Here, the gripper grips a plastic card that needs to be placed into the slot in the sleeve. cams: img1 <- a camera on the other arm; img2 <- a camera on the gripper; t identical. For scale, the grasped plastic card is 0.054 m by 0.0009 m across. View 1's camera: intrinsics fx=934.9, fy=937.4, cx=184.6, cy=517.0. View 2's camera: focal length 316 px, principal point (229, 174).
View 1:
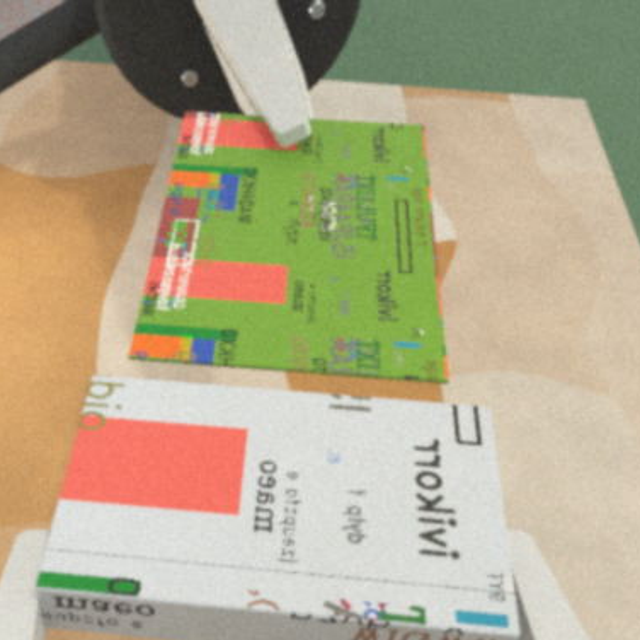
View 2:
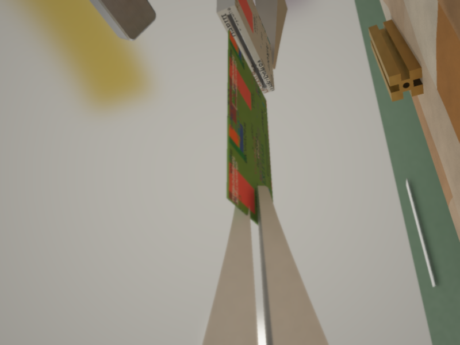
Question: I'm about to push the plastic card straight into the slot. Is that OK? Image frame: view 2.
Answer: Yes. It's lined up and straight, so slide it straight in.
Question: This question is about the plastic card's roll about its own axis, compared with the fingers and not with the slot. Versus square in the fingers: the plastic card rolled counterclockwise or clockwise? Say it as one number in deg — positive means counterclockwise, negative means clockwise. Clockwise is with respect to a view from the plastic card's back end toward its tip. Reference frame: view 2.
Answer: 26
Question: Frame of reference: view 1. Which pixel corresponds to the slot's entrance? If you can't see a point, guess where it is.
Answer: (285, 413)
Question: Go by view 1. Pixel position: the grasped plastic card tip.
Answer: (286, 370)
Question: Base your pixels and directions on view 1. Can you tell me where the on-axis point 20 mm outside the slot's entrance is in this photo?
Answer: (291, 334)
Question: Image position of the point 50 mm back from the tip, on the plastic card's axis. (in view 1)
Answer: (297, 207)
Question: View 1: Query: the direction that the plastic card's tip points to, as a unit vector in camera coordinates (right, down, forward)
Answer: [-0.11, 0.76, -0.64]
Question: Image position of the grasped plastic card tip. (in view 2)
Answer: (249, 69)
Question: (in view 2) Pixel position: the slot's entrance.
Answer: (249, 56)
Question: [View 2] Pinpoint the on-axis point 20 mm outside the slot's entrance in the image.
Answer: (250, 83)
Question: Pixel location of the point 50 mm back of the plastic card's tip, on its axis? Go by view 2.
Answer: (252, 148)
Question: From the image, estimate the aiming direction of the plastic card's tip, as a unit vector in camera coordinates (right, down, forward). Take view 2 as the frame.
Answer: [0.00, -0.88, 0.47]
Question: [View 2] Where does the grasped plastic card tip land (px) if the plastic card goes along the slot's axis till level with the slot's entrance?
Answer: (249, 56)
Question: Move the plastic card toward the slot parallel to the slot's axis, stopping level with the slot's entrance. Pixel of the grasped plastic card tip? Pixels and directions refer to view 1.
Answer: (283, 412)
